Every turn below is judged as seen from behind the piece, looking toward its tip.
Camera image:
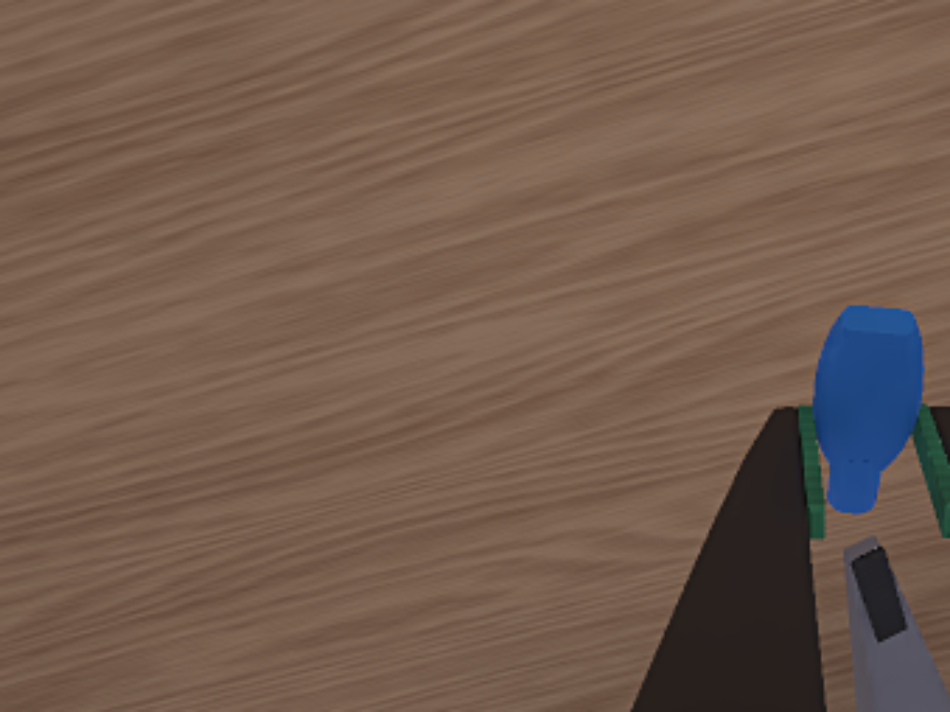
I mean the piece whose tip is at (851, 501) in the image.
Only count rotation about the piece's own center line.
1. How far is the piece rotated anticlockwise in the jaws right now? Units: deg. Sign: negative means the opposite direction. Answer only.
-6.8
